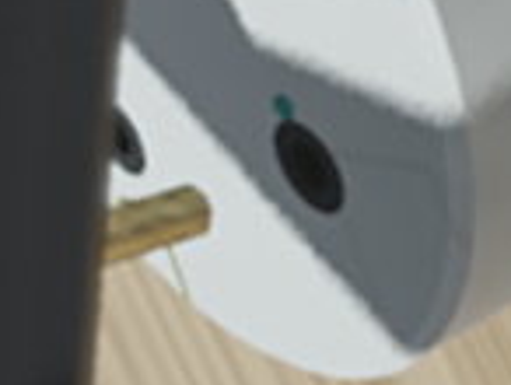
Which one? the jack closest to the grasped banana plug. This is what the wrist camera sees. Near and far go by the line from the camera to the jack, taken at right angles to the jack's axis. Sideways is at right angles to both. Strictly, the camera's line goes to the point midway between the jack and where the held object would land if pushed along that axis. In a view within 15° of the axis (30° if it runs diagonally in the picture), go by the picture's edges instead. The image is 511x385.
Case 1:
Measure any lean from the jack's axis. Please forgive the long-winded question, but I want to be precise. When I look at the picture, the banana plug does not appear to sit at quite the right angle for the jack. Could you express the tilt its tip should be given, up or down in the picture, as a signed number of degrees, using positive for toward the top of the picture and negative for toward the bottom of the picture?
+8.4°
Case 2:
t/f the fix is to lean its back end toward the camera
false
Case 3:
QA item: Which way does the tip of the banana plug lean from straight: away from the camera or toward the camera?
The tip leans 8.4° away from the camera.
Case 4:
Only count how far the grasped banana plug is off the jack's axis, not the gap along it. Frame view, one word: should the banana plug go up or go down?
down
